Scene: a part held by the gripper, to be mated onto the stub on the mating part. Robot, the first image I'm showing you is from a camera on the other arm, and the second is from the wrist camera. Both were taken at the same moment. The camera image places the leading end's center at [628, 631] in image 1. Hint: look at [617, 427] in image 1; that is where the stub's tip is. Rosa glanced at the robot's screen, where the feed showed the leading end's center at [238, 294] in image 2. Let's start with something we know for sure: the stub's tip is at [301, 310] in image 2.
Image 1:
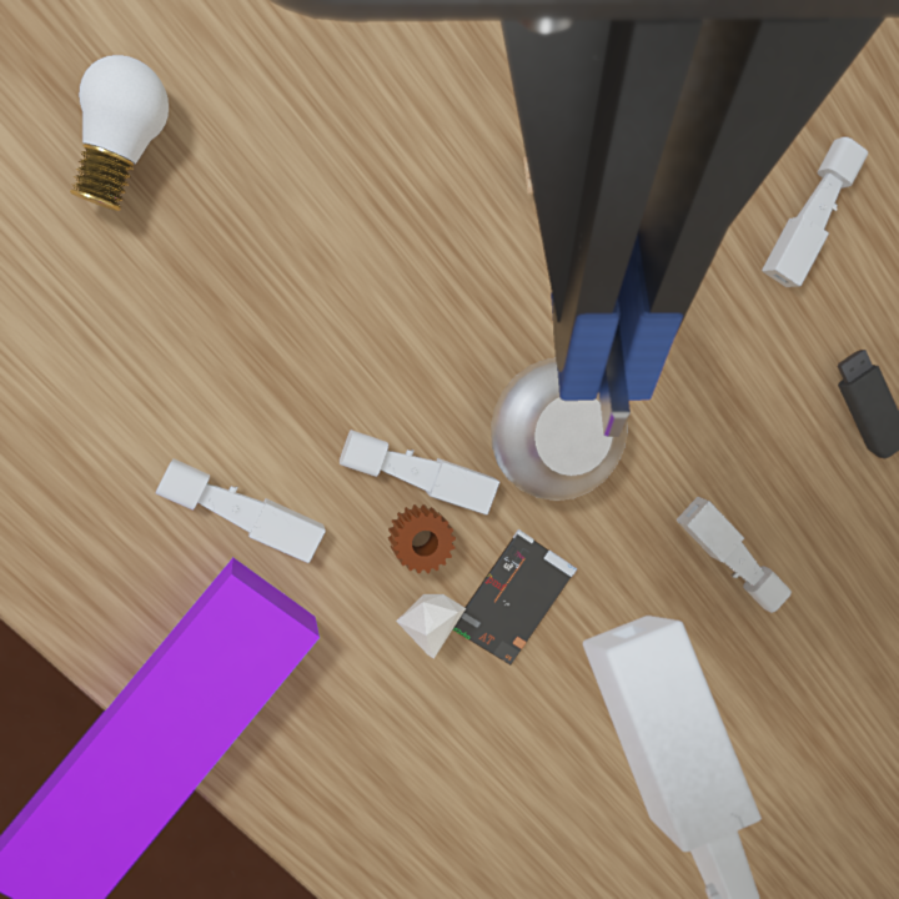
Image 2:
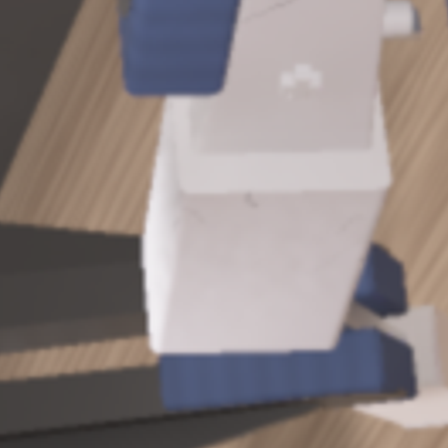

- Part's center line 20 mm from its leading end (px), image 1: [687, 780]
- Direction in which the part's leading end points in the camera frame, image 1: [-0.35, -0.93, 0.11]
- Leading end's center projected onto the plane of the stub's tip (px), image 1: [606, 427]
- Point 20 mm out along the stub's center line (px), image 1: [632, 554]
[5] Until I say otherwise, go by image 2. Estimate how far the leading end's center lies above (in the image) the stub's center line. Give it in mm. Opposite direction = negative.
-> -2
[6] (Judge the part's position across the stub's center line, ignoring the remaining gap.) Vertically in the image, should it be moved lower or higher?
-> Higher
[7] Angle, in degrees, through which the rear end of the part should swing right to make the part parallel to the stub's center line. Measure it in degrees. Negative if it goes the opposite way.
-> -17.2
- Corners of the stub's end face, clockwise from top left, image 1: [614, 417], [626, 417], [619, 436], [607, 436]
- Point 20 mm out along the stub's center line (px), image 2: [261, 288]
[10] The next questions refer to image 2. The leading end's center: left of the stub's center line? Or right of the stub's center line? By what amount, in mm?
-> 0 mm
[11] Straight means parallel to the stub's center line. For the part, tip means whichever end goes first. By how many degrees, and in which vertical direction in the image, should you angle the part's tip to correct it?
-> 21.7° up
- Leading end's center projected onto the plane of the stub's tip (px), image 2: [304, 327]
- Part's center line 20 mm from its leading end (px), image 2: [270, 163]
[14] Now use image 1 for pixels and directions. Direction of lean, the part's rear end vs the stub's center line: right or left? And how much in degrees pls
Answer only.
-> 15.2 deg right
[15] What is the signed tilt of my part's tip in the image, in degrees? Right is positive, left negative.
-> -15.2°
